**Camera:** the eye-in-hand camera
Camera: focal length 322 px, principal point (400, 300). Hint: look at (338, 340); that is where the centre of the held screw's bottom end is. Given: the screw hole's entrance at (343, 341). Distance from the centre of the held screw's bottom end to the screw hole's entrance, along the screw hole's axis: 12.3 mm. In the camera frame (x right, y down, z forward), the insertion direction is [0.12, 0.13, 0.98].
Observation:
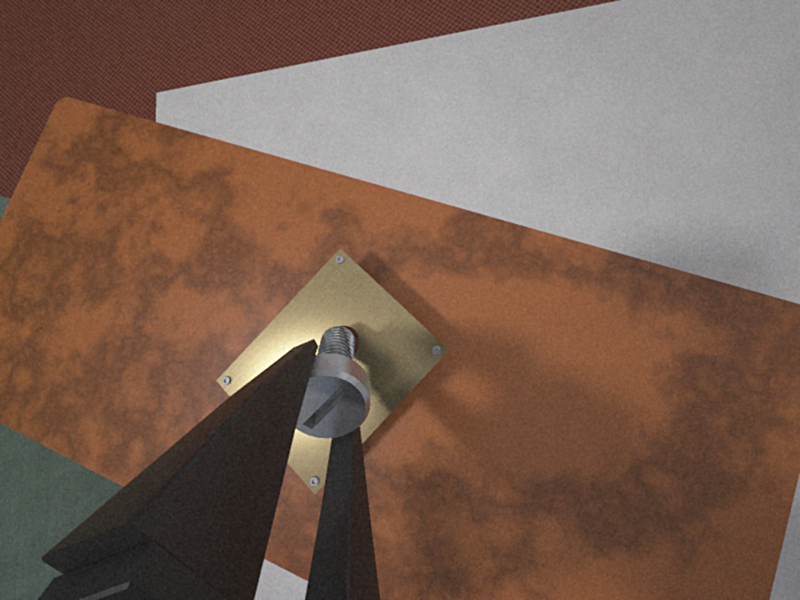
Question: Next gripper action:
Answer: Swing the held screw's back end 31 degrees up in the image and 13 degrees away from the camera, pivoting on its tip. Move the held screw 1.1 mm down in the image and 0.6 mm away from the camera. Then slide it straight in.
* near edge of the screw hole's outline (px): (359, 342)
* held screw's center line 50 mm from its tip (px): (327, 397)
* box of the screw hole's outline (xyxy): [327, 325, 359, 358]
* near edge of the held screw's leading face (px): (353, 338)
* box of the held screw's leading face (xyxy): [322, 326, 353, 353]
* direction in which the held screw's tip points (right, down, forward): [-0.08, -0.40, 0.91]
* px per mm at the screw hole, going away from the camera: 1.5
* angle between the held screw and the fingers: 0 degrees
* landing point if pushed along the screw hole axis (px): (344, 340)
